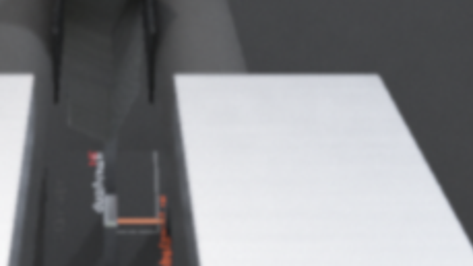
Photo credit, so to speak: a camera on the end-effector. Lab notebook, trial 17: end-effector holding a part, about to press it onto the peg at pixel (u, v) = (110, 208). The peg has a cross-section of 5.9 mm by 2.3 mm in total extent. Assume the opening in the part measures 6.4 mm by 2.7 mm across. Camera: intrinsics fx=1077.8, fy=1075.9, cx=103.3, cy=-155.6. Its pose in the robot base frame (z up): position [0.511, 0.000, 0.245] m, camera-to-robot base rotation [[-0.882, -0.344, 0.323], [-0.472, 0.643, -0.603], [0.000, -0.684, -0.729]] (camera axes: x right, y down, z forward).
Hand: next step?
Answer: Tilt the part's back end 3° towards the camera, pivoting on its bottom. Turn it 26° counterclockwise, as seen from its back end. Shift the part 0.001 m right and 0.006 m towards the camera. Then slide it straight on.
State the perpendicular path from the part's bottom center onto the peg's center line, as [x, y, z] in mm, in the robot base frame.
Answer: [-4.0, 4.9, 0.0]
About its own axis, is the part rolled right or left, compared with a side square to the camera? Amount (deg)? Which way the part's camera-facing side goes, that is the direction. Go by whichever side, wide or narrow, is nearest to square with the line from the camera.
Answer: 26° left
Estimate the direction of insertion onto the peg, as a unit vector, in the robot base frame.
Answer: [0.00, 0.00, -1.00]
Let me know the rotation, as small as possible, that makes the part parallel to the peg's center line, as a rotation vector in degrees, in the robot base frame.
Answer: [-2, -1, 0]
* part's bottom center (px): (104, 109)
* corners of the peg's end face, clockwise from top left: (107, 196), (113, 196), (114, 221), (107, 221)
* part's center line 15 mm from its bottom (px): (104, 57)
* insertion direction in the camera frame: [0.00, 0.68, 0.73]
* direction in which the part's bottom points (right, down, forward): [0.00, 0.72, 0.70]
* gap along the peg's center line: 0.025 m
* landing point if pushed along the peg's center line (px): (104, 176)
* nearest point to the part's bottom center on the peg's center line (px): (111, 142)
